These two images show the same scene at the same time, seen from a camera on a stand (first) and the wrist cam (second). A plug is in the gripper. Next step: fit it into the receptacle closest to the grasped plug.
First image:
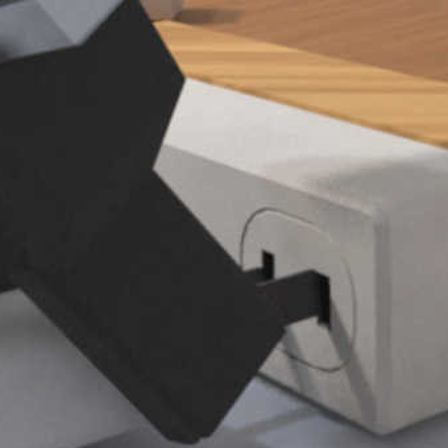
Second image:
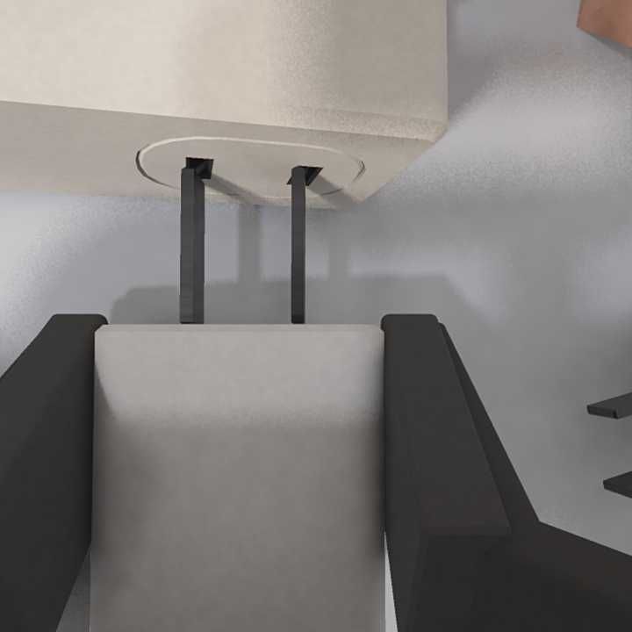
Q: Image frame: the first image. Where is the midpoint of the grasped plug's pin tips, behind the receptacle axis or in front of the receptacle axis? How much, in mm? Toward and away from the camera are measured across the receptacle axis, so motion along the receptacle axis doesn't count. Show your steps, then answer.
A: The first image: tip at (291, 289), receptacle at (295, 289)
The second image: tip at (246, 174), receptacle at (252, 172)
Let g be the gap along the axis, d the offset away from the first image's camera, and s the offset downward in the first image
s ≈ -0.2 mm
In the first image it looks 0.6 mm out along the axis: 0.82 g + 0.57 d = 0.6
In the second image it looks -0.8 mm across the axis (right is positive): -0.95 d + 0.31 s = -0.8
Solving: g = 0.2 mm, d = 0.8 mm
Answer: 0.8 mm behind

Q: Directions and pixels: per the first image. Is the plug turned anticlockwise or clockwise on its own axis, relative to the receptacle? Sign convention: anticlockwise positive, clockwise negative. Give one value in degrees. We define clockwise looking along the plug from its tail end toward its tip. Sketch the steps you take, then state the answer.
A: Across its tip, its midline runs from (287, 267) to (294, 311)
Matched to the receptacle, that would run from (290, 268) to (291, 310)
So it's rolled about 14° anticlockwise
Answer: 14

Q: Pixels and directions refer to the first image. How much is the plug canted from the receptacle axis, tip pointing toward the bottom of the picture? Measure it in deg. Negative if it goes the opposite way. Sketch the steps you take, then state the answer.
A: Tip at (291, 289)
30 mm back along its center line: (106, 344)
If it were straight, that would be at (106, 343)
The difference has a component of 1.1 px toward the bottom of the picture
At about 7.85 px/mm, that's 1.1 / 7.85 = 0.1 mm
Its tail end leans asin(0.1 / 30) = 0° that way
Answer: 0

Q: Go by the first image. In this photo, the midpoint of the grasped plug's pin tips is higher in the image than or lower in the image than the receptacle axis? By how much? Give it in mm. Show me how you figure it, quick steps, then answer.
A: Tip at (291, 289), receptacle at (295, 289)
Gap along the axis ≈ 0.2 mm
Pushed straight in, it lands at (292, 289)
Its miss has a component of 1.1 px toward the top of the picture
Scale that way ≈ 7.16 px/mm
Offset = 1.1 / 7.16 = 0.2 mm
Answer: 0.2 mm higher

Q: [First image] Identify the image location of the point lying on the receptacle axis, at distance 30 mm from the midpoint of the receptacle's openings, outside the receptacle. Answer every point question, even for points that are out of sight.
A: (110, 343)

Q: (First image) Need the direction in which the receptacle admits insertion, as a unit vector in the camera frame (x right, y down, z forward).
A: [0.78, -0.13, 0.62]

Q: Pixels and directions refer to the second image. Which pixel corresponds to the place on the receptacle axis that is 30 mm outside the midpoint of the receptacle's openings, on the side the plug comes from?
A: (251, 422)

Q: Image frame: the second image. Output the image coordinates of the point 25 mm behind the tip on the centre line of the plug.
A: (245, 381)

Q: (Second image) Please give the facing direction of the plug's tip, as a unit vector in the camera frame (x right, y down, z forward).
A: [0.00, -1.00, 0.04]

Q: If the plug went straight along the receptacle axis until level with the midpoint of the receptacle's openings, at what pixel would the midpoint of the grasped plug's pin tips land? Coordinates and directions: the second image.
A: (246, 172)

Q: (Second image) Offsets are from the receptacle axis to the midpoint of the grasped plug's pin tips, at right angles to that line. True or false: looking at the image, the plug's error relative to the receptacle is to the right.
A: False

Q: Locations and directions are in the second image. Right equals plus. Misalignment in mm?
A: -0.8 mm
